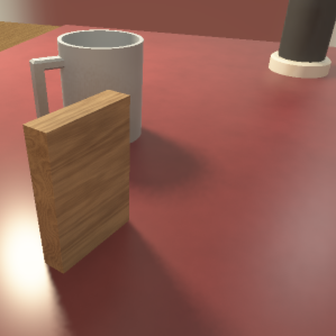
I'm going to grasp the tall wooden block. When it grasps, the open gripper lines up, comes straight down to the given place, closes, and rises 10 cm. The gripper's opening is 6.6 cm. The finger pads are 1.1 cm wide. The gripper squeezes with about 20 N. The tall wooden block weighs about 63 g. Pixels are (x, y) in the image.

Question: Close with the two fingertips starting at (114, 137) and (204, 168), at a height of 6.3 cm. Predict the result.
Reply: A finger hits the tall wooden block on the way in.
